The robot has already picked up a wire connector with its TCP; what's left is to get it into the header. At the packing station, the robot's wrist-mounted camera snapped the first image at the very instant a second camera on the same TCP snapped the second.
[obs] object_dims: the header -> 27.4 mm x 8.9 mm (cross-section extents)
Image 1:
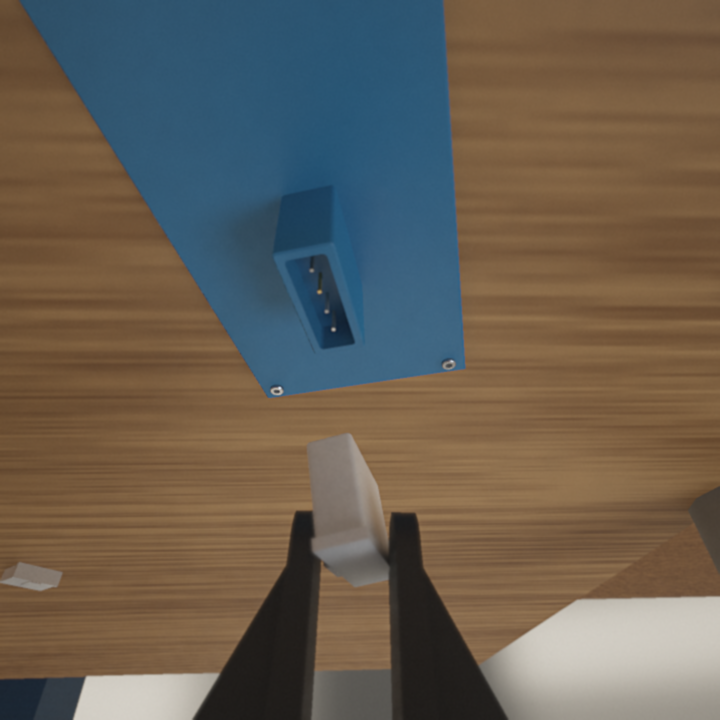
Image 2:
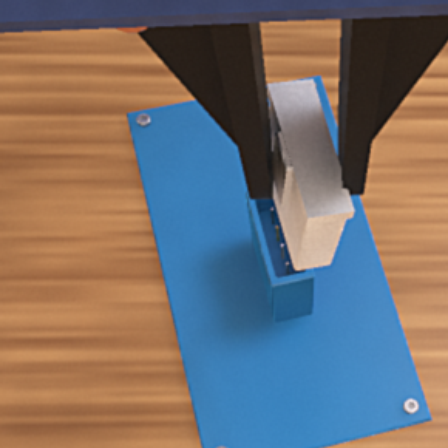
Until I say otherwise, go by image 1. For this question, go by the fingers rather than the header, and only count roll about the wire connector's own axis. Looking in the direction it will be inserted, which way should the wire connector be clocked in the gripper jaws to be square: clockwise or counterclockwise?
Clockwise
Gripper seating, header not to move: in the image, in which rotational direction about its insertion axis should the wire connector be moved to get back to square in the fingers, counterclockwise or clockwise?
Clockwise
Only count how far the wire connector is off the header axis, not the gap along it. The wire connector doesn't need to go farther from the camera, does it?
No, it doesn't.
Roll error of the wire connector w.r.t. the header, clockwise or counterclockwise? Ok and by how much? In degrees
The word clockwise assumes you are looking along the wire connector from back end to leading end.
counterclockwise, 1 degree
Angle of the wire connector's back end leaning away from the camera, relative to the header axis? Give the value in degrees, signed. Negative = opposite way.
+1
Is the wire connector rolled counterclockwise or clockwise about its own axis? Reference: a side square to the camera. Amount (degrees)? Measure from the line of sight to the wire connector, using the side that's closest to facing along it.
counterclockwise, 11 degrees
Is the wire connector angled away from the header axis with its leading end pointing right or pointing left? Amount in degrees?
left, 8 degrees
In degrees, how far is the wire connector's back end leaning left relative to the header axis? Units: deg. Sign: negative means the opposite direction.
-8
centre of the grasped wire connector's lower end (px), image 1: (345, 466)
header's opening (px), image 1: (323, 306)
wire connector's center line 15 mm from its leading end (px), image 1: (356, 540)
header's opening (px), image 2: (279, 232)
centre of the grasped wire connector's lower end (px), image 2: (296, 213)
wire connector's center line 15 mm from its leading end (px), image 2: (306, 164)
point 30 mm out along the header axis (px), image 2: (274, 150)
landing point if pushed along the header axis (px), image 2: (297, 285)
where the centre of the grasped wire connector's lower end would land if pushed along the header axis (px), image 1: (345, 355)
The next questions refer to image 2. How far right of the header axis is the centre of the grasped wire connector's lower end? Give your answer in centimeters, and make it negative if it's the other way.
+0.45
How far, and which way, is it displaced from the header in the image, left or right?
4.5 mm right
